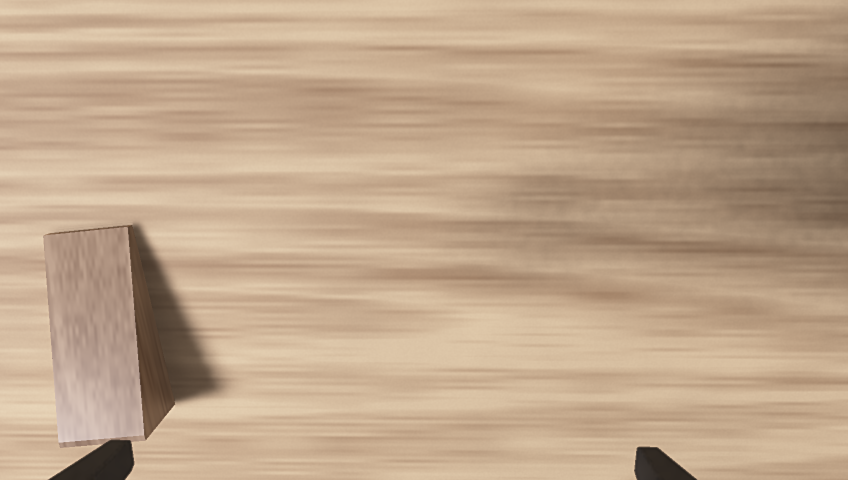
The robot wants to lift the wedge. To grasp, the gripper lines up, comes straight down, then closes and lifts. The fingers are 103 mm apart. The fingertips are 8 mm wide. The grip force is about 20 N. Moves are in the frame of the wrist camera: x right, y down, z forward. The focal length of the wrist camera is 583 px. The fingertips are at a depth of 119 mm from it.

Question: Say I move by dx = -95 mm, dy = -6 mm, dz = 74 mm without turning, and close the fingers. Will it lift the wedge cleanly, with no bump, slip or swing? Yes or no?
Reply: Yes

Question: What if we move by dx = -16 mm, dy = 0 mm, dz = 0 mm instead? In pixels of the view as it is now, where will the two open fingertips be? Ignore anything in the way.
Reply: [53, 452] and [554, 459]

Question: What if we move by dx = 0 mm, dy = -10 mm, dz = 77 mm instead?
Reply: [246, 339] and [552, 342]

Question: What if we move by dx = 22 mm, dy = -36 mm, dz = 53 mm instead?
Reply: [295, 265] and [643, 268]
